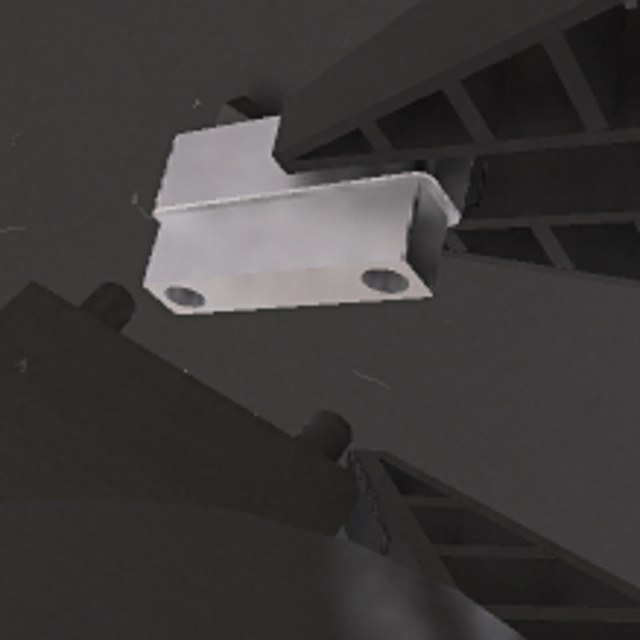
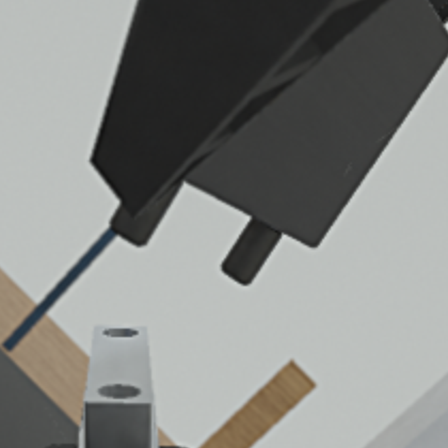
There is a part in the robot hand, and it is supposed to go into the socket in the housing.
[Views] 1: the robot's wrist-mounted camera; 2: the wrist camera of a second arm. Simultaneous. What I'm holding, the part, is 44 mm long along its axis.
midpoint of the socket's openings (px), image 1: (278,289)
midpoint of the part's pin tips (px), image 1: (223,361)
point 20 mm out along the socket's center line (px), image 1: (243,427)
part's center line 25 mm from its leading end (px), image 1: (119,487)
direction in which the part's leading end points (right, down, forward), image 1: [0.51, -0.61, 0.61]
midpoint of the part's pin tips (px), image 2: (184,260)
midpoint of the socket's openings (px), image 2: (119,358)
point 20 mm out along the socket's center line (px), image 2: (122,223)
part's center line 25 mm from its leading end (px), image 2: (286,96)
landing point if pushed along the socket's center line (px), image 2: (180,362)
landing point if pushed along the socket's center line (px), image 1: (252,254)

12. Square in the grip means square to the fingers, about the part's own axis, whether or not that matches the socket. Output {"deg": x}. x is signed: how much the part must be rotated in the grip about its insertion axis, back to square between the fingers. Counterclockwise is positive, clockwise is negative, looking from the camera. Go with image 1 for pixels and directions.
{"deg": 13}

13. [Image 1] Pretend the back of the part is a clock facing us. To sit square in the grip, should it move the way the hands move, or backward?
It should move backward, 13°.

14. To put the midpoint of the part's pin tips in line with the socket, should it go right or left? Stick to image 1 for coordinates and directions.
right

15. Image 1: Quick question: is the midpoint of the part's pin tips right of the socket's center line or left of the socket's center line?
left

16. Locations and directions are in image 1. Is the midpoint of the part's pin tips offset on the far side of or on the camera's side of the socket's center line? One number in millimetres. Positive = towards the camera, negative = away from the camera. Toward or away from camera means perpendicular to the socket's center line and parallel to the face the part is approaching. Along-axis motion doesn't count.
7.9

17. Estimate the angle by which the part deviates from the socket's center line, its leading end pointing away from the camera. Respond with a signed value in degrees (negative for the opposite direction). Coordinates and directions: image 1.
25

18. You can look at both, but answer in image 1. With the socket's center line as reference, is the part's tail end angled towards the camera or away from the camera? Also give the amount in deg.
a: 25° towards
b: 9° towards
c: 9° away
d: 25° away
a

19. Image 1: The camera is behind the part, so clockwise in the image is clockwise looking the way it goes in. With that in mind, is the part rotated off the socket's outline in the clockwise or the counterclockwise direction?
It's rotated off in the clockwise direction.

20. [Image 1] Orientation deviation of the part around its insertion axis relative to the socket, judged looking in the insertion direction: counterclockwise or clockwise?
clockwise

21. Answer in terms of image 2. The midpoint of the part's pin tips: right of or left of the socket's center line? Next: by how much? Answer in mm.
right, 9.1 mm
